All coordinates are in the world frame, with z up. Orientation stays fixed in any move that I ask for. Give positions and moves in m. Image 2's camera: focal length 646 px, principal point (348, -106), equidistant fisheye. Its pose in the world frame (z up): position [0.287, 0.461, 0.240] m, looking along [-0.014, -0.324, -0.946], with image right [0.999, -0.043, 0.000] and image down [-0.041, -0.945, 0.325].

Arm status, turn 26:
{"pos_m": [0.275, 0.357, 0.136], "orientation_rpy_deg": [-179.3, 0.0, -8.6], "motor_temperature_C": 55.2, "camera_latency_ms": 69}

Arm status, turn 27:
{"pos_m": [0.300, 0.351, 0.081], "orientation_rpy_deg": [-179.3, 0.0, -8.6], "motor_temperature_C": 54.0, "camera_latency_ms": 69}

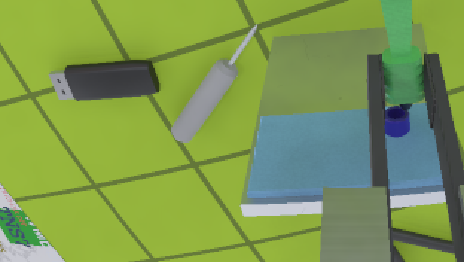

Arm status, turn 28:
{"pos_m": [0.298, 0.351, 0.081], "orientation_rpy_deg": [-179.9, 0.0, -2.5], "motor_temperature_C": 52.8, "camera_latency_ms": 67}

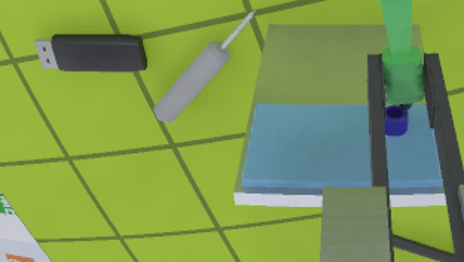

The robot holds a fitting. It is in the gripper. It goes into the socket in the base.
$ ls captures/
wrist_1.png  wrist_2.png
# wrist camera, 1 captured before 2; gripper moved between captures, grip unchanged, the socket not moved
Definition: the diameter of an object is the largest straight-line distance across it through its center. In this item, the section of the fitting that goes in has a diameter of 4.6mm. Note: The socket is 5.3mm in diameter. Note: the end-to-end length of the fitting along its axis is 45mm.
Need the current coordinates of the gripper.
[0.298, 0.351, 0.081]
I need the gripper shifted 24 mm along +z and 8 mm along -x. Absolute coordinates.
[0.290, 0.351, 0.105]
